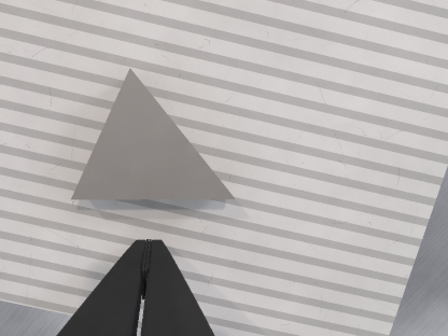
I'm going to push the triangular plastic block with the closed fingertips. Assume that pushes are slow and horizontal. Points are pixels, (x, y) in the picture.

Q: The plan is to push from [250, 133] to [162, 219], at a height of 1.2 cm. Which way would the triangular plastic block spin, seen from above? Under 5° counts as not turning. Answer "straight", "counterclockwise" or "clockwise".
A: clockwise
